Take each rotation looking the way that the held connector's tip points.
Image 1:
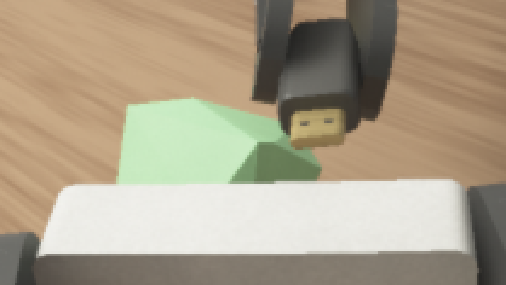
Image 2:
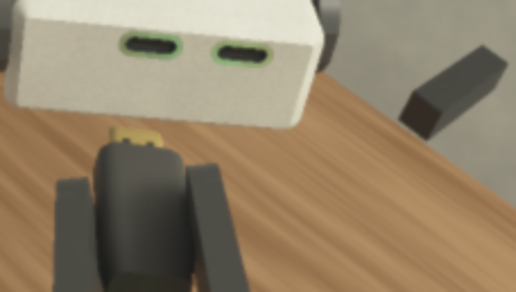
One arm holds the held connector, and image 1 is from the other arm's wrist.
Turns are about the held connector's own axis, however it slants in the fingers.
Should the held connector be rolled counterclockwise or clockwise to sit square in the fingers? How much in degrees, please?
counterclockwise, 18°
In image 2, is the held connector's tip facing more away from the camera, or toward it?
away
